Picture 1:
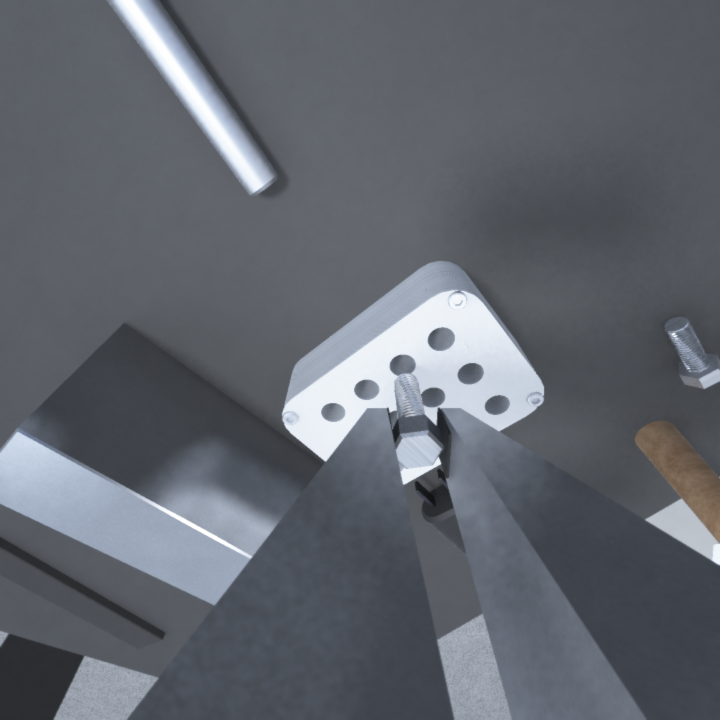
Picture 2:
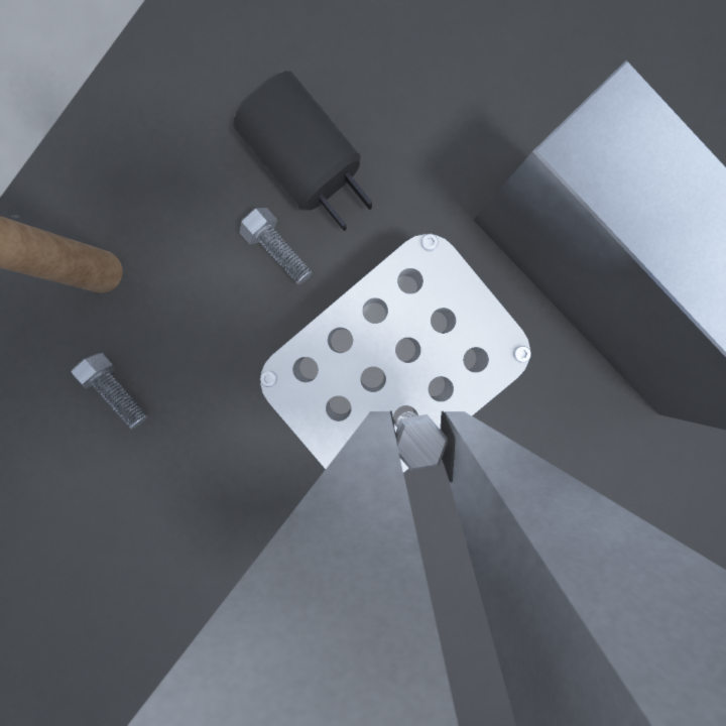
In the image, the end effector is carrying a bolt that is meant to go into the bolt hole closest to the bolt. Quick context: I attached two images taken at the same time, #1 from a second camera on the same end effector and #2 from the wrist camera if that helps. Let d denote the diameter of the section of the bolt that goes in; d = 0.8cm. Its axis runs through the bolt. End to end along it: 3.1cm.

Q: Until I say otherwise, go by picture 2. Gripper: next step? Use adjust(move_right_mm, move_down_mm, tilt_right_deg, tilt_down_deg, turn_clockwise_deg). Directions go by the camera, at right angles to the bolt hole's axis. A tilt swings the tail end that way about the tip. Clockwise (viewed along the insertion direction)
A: adjust(0.2, 0.0, 0, 0, 0)
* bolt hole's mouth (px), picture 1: (402, 365)
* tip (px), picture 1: (405, 382)
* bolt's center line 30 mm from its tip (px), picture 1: (416, 449)
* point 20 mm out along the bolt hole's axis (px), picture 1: (408, 401)
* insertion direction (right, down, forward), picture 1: [0.00, -0.53, 0.85]
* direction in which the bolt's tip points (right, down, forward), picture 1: [0.00, -0.53, 0.85]
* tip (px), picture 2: (408, 423)
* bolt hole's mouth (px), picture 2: (406, 418)
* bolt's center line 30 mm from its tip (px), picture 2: (420, 444)
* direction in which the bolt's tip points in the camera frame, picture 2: [0.00, -0.04, 1.00]
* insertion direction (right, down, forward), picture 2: [0.00, -0.04, 1.00]
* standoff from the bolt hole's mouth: 0.0102 m
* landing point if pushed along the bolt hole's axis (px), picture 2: (405, 418)
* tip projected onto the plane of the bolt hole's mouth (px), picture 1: (403, 365)
